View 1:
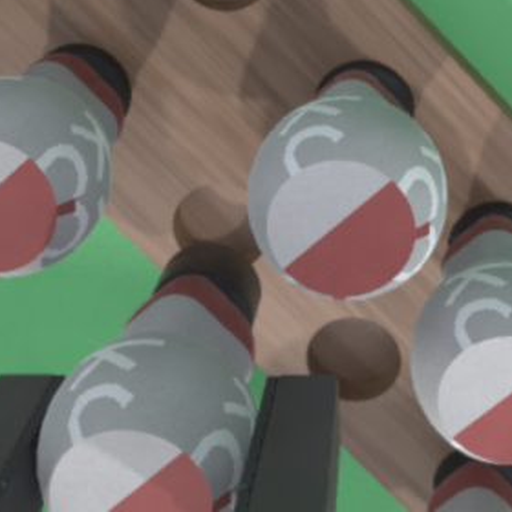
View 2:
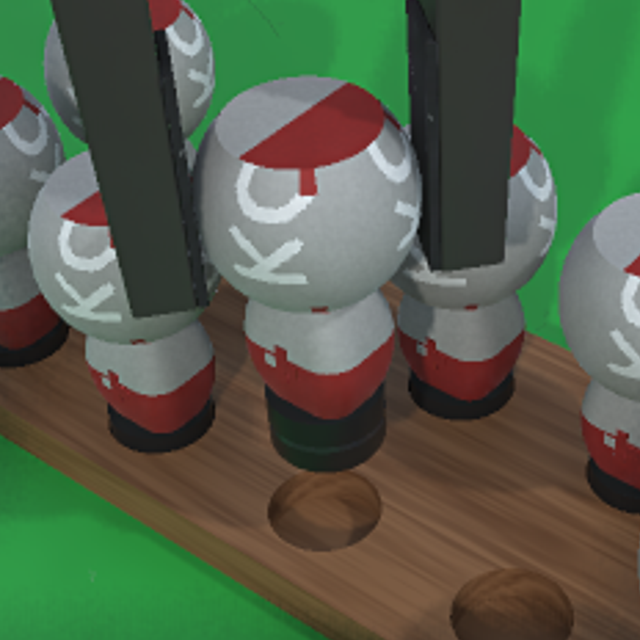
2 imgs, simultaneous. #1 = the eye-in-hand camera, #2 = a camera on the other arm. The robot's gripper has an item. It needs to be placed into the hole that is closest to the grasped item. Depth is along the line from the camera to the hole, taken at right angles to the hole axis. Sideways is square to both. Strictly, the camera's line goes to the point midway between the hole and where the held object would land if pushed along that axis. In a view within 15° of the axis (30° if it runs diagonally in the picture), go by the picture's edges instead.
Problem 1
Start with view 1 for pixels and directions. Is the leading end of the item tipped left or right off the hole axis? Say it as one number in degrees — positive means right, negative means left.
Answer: 0
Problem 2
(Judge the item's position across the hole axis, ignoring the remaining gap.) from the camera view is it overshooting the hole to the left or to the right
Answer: to the right
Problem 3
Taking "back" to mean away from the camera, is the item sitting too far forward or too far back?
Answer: too far back
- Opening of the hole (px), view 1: (221, 228)
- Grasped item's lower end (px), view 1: (211, 286)
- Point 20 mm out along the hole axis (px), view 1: (199, 284)
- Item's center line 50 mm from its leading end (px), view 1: (137, 485)
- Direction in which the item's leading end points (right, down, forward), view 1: [0.06, -0.25, 0.97]
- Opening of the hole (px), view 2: (324, 508)
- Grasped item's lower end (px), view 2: (328, 433)
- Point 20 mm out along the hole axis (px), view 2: (315, 414)
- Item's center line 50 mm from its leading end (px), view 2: (302, 143)
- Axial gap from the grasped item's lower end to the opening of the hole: 17.5 mm
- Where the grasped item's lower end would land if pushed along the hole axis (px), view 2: (336, 515)
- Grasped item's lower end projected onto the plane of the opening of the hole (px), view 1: (230, 237)
